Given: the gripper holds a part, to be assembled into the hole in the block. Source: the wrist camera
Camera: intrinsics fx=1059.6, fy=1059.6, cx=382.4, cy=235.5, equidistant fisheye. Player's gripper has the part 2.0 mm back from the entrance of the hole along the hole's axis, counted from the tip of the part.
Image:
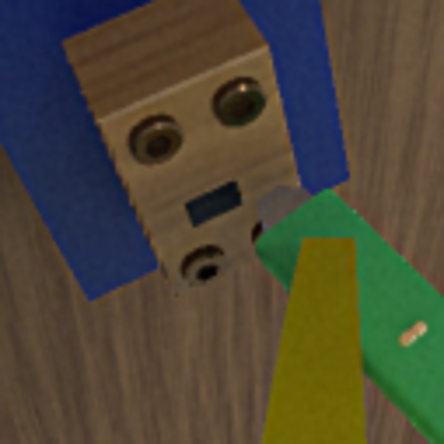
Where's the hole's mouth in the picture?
x=214, y=203
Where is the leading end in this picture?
x=269, y=198
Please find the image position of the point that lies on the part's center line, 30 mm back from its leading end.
x=423, y=354
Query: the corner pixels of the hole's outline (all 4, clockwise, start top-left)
x=183, y=203, x=236, y=178, x=243, y=204, x=193, y=228
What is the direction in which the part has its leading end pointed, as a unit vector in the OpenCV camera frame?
[-0.63, -0.61, 0.48]
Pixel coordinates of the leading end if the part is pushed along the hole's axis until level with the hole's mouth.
x=263, y=188
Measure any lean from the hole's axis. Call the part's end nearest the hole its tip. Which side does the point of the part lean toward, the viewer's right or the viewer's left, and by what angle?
The viewer's left, 11°
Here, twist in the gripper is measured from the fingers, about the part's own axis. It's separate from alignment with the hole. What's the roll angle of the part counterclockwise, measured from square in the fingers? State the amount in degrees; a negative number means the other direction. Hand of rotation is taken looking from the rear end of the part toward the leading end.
8
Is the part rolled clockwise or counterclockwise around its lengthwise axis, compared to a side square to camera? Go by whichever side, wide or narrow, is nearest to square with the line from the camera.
clockwise
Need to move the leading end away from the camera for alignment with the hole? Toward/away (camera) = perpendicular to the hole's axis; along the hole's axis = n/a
no
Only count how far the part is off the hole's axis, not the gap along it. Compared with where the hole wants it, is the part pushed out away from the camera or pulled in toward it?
Pushed out
